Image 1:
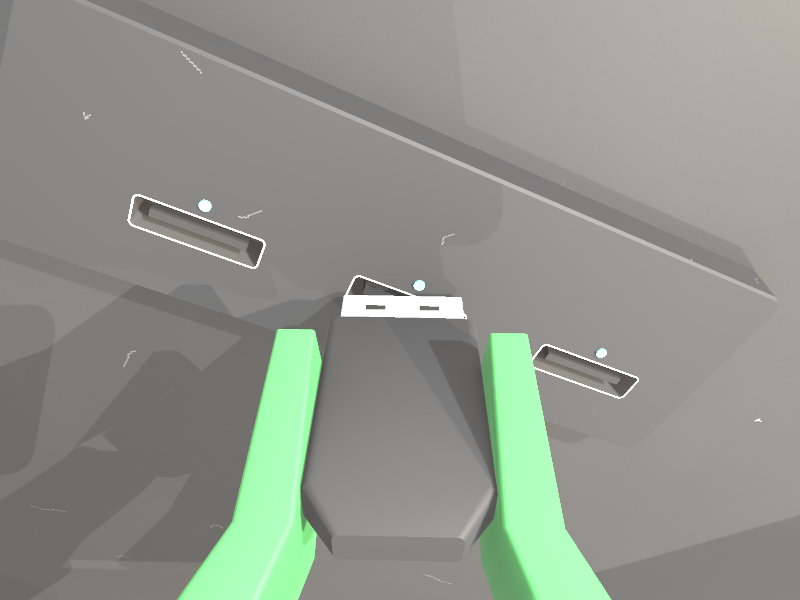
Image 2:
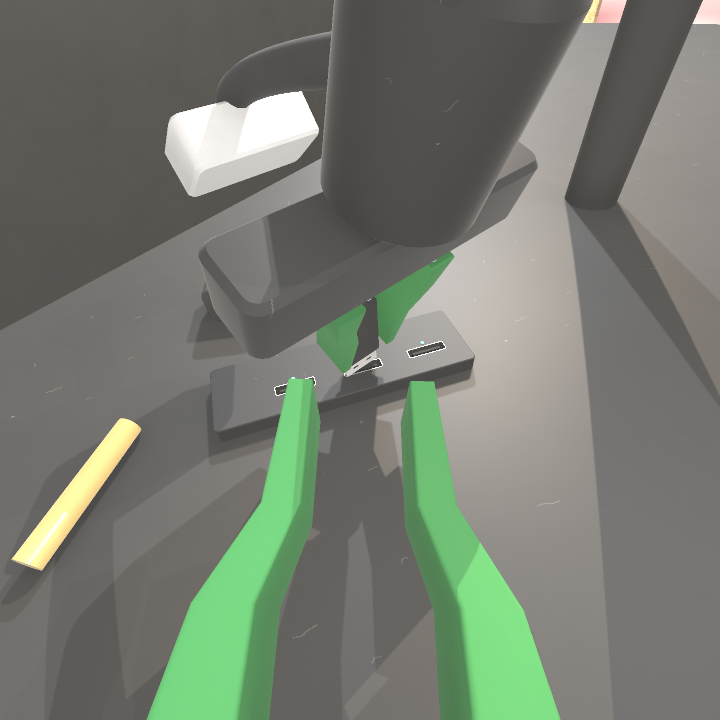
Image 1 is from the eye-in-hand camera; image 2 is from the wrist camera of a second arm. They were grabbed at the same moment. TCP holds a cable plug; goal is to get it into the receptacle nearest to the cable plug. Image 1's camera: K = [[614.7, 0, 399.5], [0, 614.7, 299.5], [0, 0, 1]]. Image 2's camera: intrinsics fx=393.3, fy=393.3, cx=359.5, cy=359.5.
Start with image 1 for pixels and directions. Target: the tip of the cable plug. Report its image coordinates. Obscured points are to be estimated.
[402, 306]
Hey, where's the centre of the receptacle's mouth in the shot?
[406, 307]
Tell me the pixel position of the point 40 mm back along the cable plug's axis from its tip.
[398, 497]
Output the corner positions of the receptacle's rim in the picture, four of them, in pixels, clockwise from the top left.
[356, 275], [466, 315], [452, 337], [344, 299]
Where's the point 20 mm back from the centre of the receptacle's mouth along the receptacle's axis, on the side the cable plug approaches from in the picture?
[405, 385]
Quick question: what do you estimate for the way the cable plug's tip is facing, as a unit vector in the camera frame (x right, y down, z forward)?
[0.02, -0.60, 0.80]
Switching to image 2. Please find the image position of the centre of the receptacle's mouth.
[362, 367]
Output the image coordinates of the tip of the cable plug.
[359, 364]
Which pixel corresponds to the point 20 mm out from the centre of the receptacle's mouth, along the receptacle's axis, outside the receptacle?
[360, 341]
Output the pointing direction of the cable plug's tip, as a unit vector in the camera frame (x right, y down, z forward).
[0.07, 0.68, 0.73]
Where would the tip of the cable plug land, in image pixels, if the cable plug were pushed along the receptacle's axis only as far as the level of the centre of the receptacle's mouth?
[360, 366]
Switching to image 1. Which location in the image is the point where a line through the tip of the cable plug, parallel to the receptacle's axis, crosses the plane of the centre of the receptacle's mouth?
[402, 301]
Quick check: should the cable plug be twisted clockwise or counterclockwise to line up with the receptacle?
clockwise
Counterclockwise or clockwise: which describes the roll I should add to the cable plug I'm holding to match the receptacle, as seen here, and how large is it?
Clockwise, 23°.
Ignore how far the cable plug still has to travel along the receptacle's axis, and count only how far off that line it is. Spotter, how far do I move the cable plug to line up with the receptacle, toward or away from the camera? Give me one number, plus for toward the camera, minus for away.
-1 mm
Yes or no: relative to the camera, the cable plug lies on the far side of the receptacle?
No
